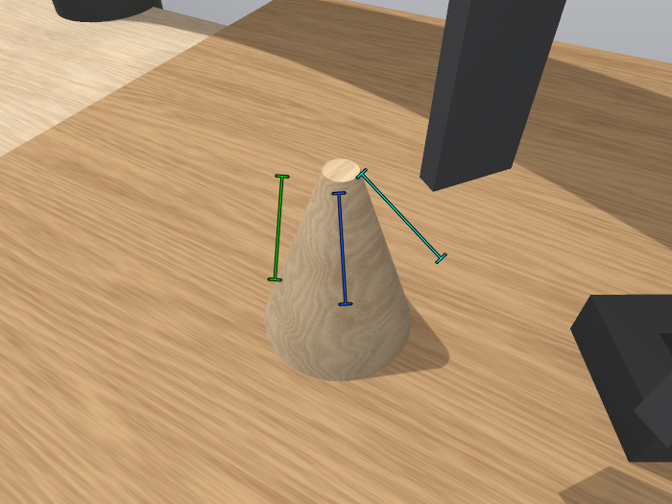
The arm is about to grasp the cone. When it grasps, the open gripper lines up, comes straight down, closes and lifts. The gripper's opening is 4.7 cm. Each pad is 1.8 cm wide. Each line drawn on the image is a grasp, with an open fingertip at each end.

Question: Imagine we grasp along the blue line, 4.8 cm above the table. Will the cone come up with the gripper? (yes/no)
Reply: yes
